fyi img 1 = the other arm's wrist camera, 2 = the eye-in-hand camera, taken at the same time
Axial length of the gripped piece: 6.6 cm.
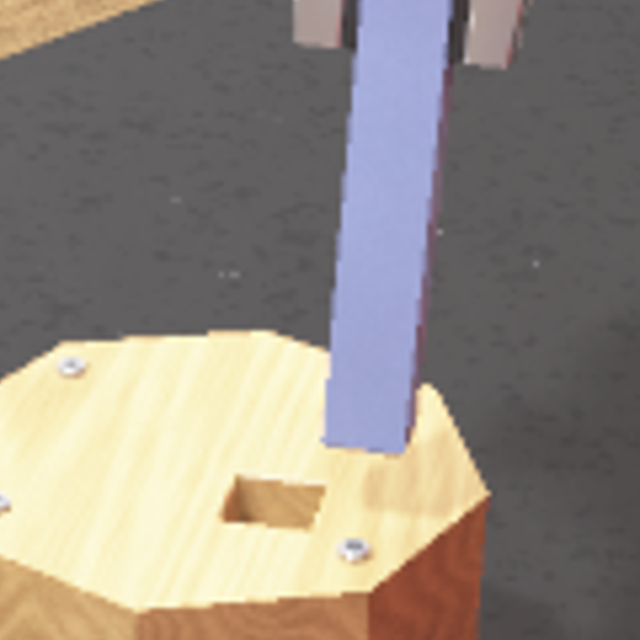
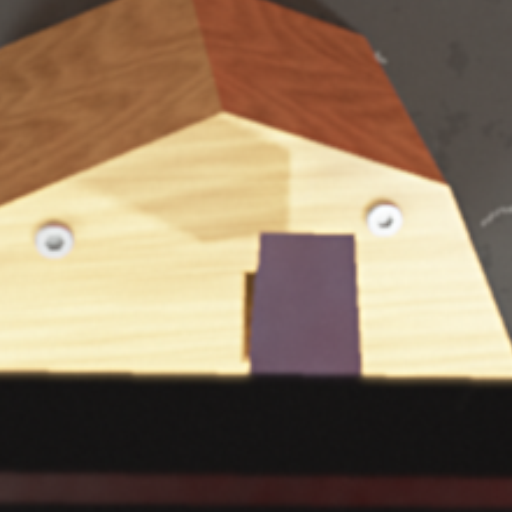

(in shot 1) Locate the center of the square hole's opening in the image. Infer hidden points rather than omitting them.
(273, 501)
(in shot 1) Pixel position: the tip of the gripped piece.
(368, 439)
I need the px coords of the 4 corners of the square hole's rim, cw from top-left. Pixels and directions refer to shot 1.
(238, 472), (327, 484), (310, 530), (218, 518)
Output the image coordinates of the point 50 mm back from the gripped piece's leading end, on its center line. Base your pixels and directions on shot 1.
(406, 51)
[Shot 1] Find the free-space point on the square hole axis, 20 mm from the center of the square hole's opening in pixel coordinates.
(277, 365)
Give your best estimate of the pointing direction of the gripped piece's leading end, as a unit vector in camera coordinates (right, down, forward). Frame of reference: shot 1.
[-0.08, 0.91, 0.40]
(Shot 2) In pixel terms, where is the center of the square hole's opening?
(293, 313)
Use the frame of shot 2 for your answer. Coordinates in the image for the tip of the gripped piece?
(306, 272)
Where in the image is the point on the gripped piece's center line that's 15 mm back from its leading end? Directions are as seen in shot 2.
(305, 345)
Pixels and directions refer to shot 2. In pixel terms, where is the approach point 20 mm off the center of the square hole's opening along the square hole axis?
(322, 411)
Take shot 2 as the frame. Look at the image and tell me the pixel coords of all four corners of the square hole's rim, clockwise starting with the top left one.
(244, 273), (344, 266), (341, 351), (243, 359)
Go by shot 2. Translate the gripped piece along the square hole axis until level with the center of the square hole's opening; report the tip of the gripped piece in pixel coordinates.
(291, 226)
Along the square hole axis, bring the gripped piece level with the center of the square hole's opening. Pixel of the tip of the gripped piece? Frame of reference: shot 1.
(364, 510)
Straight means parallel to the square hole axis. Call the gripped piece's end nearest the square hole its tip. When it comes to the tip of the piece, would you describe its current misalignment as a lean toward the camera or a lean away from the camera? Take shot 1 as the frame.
Toward
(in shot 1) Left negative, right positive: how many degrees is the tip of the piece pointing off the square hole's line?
-2.6°
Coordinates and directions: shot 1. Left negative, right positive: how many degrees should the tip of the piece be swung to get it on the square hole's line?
2.6°
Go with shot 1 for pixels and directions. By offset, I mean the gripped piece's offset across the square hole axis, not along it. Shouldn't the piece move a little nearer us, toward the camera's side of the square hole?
No
